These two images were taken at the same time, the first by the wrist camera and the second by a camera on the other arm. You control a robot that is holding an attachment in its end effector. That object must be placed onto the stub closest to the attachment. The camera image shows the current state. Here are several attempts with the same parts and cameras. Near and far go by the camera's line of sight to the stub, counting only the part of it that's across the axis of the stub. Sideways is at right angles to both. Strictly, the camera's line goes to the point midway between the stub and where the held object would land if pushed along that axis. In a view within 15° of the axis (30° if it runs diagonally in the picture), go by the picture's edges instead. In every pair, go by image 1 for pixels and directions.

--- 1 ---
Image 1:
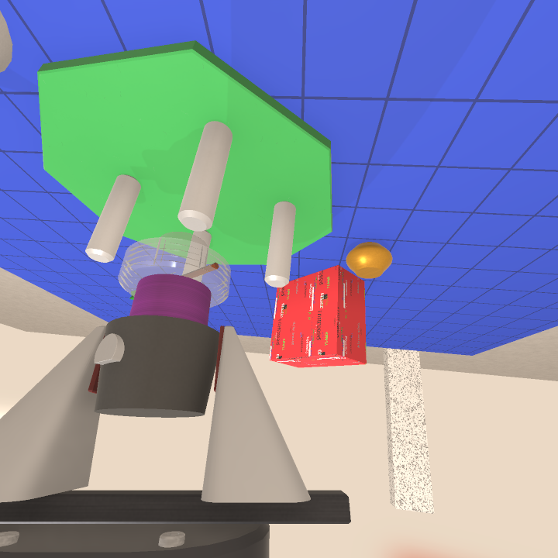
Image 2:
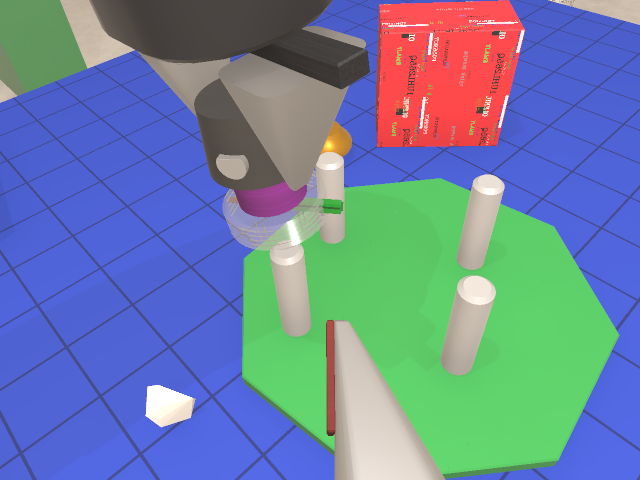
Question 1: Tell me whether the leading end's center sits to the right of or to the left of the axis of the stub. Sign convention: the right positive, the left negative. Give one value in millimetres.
-1.6
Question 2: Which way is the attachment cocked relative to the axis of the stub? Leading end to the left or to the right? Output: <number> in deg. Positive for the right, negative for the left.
-4
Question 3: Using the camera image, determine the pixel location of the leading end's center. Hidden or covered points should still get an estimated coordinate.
[184, 245]
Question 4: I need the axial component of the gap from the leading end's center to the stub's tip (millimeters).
11.1 mm

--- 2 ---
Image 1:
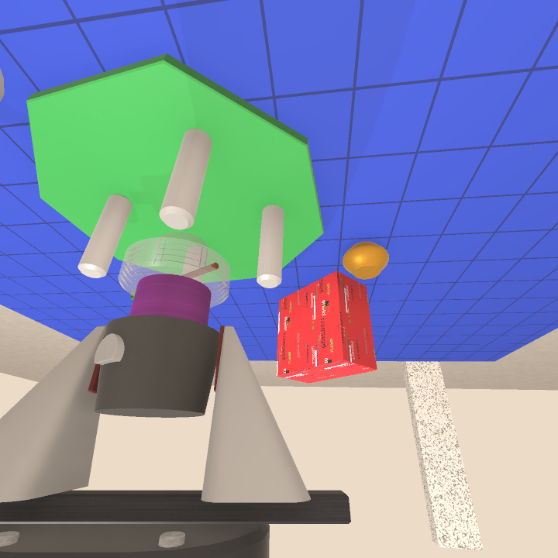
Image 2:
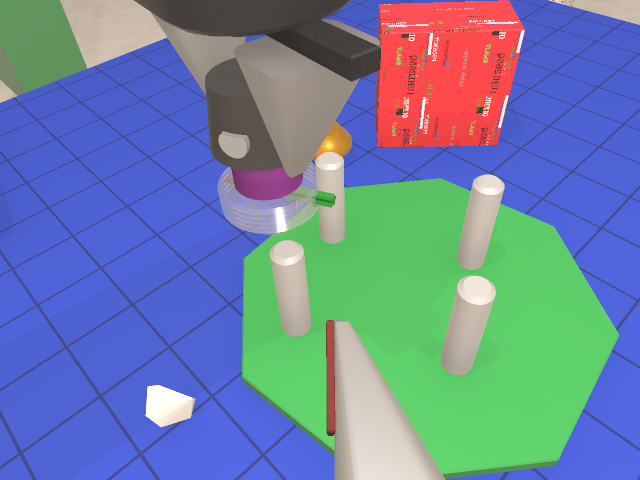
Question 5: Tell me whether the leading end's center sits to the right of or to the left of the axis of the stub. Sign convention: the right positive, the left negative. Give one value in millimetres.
+5.5
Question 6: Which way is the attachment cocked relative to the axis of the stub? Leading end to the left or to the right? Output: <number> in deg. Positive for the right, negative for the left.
-2
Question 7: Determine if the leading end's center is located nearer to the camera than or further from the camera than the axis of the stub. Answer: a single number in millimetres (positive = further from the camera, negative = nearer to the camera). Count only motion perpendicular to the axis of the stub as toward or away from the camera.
-2.6
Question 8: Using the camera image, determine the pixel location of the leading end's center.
[184, 245]
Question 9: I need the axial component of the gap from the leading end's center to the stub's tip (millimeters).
12.7 mm

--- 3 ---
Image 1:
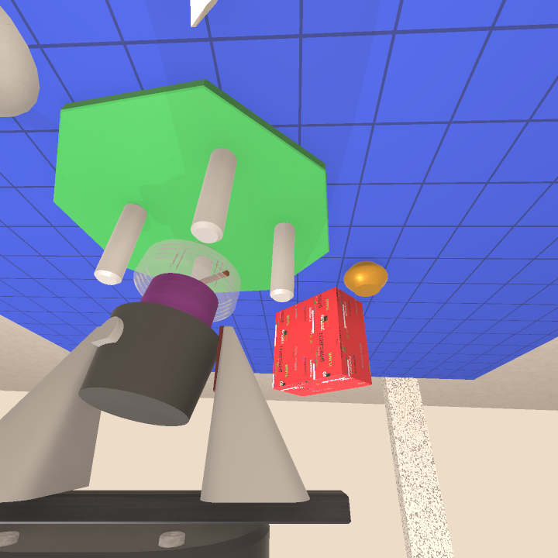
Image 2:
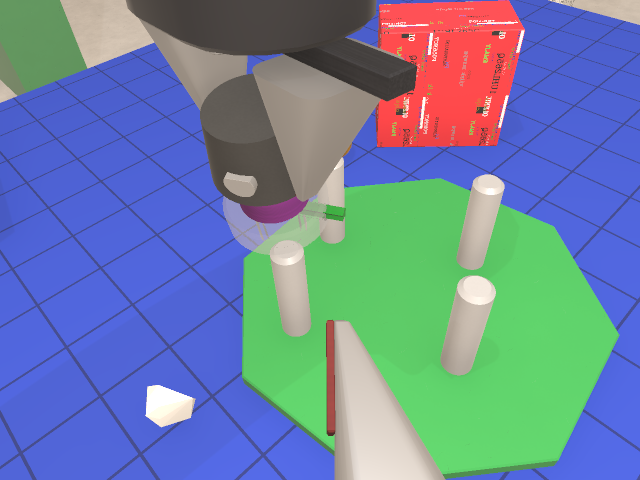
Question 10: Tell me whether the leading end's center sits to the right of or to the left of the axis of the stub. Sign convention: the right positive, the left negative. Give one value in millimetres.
0.0
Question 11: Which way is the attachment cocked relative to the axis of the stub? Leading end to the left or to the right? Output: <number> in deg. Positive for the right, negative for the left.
+8
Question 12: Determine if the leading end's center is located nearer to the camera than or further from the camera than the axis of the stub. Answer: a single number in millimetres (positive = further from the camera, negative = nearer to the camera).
0.0
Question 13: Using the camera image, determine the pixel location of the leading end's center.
[201, 258]
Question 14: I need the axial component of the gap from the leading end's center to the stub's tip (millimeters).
12.5 mm

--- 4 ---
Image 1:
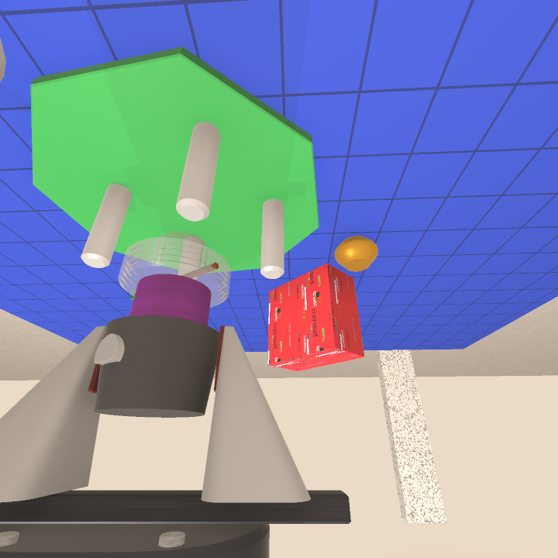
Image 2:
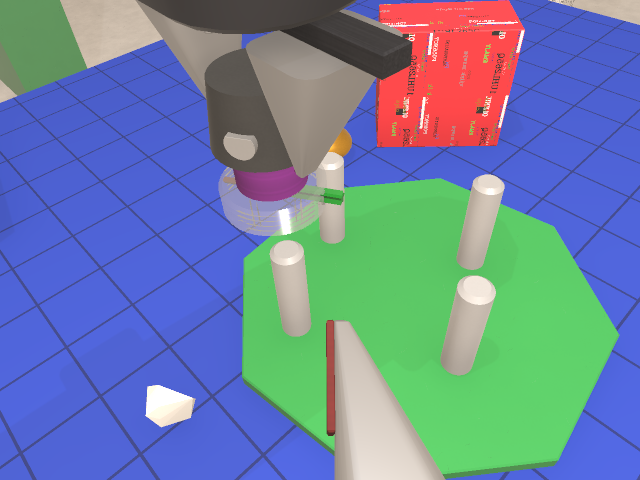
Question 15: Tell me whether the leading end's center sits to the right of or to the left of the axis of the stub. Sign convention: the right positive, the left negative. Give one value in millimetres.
-0.7
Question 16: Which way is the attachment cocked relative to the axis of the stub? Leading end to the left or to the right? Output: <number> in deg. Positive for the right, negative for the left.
0
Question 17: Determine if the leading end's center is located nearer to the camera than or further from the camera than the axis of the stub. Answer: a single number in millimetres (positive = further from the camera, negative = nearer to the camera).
-1.6
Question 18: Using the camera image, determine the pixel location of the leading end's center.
[184, 245]
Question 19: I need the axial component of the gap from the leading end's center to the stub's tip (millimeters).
18.7 mm
